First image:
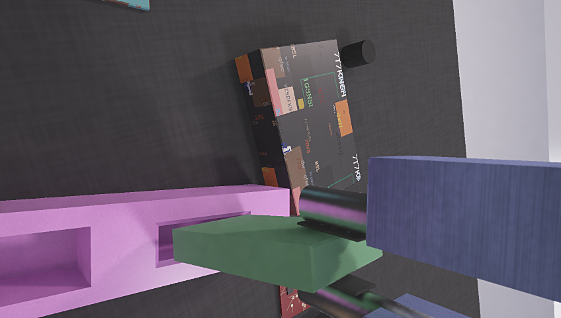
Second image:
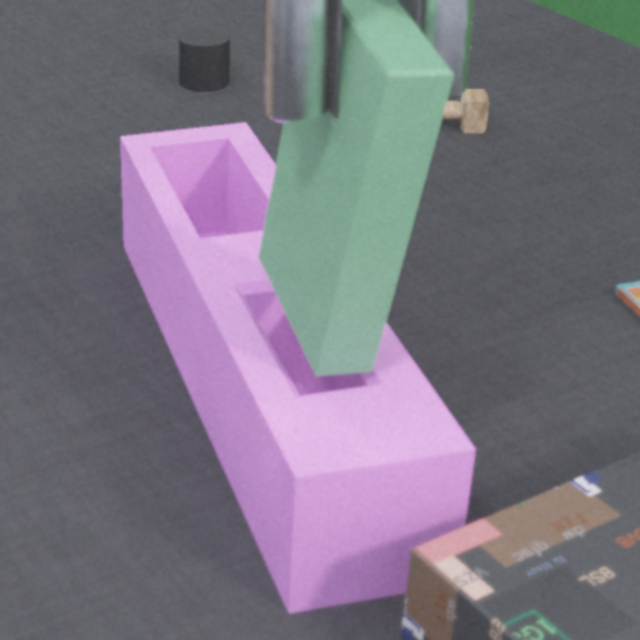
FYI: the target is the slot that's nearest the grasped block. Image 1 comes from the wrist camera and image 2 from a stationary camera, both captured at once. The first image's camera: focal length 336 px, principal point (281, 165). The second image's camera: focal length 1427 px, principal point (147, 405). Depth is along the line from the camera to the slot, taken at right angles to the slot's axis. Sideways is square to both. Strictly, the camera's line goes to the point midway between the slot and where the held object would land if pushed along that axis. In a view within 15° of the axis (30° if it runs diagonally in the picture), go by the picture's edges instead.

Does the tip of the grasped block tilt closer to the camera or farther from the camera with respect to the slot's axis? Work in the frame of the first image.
Closer

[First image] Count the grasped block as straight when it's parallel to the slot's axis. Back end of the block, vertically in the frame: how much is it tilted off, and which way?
9°, up

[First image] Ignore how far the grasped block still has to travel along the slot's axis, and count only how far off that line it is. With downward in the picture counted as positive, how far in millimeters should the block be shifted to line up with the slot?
+2 mm

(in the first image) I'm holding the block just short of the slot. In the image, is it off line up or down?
up

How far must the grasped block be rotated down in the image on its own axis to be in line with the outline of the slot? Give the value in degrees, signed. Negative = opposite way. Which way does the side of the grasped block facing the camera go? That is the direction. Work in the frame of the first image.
-1
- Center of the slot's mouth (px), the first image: (207, 236)
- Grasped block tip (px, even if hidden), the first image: (213, 235)
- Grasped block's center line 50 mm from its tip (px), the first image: (302, 245)
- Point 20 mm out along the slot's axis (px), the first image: (231, 246)
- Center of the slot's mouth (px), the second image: (303, 331)
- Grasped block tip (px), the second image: (312, 314)
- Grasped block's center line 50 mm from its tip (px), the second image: (359, 110)
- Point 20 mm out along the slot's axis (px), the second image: (307, 250)
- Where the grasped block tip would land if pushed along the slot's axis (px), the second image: (311, 331)
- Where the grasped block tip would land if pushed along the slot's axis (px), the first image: (209, 233)

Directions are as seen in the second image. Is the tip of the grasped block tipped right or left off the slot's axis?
Left

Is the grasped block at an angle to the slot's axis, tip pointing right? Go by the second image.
No
